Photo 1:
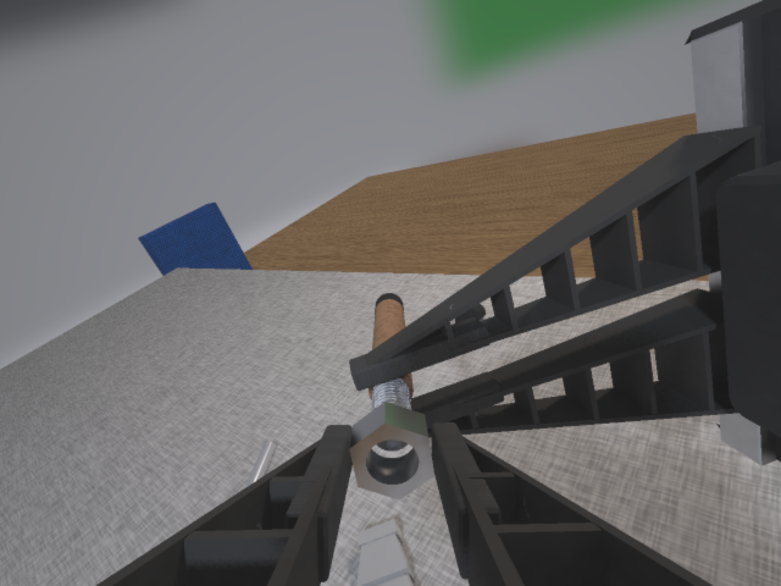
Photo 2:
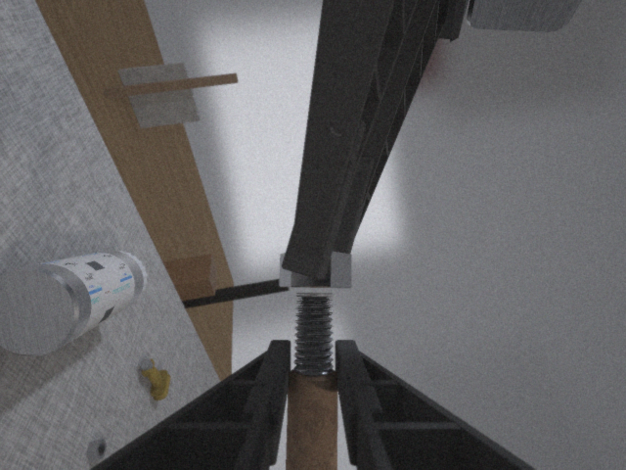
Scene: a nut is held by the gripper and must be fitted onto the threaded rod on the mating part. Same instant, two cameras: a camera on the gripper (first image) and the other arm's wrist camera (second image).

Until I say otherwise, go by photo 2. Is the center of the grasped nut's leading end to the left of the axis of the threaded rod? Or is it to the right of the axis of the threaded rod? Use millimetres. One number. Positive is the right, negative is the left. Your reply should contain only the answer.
0

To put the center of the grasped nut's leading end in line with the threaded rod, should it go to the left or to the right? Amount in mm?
0 mm
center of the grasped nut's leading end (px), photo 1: (392, 437)
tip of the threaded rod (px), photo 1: (391, 433)
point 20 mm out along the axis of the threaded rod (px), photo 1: (393, 500)
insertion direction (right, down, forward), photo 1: [-0.01, -0.27, 0.96]
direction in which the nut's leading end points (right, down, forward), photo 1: [-0.01, -0.27, 0.96]
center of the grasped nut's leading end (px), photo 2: (314, 287)
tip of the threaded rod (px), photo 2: (314, 292)
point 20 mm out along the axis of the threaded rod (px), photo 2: (316, 215)
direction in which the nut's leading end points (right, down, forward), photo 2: [-0.02, 0.99, -0.15]
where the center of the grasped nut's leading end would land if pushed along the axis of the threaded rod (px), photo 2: (314, 292)
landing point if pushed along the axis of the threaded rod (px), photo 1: (391, 433)
